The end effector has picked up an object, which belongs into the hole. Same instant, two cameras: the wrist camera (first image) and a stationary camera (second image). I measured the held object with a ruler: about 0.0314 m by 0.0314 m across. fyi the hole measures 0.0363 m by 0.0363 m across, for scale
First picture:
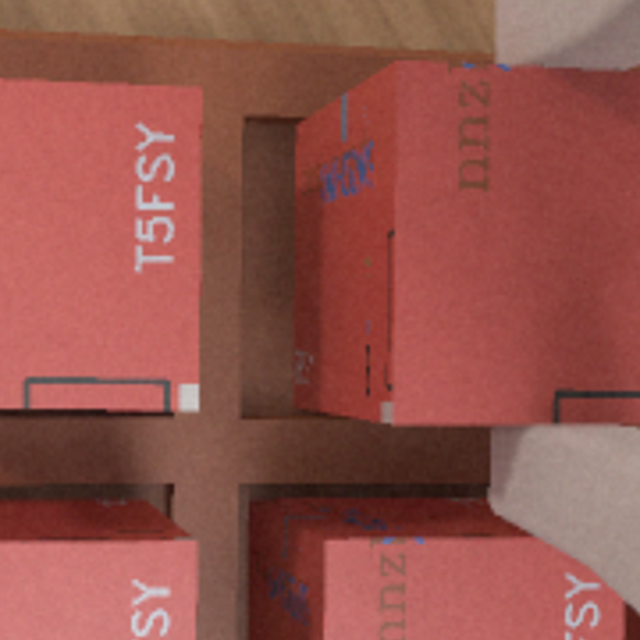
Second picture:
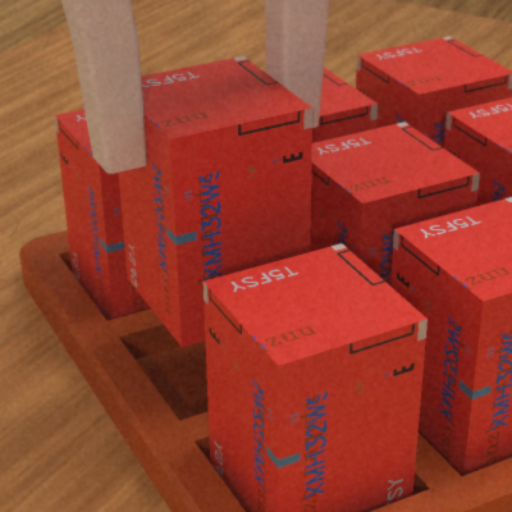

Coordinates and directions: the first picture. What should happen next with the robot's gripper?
It's lined up and straight, so push it straight in.
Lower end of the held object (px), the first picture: (430, 269)
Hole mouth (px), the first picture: (388, 270)
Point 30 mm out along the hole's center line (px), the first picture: (452, 260)
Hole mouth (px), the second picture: (218, 355)
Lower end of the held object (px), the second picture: (216, 293)
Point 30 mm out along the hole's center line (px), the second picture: (215, 246)
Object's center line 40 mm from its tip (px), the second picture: (210, 135)
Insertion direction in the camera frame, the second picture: [-0.01, 0.84, 0.54]
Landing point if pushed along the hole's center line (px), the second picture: (218, 352)
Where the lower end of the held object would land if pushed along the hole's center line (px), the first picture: (396, 274)
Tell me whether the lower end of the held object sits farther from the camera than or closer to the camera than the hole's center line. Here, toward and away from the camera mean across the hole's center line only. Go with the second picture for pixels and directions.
Farther
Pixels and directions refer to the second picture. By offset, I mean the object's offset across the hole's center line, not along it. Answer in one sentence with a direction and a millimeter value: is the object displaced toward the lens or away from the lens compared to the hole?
It is displaced 1.1 mm away from the lens.
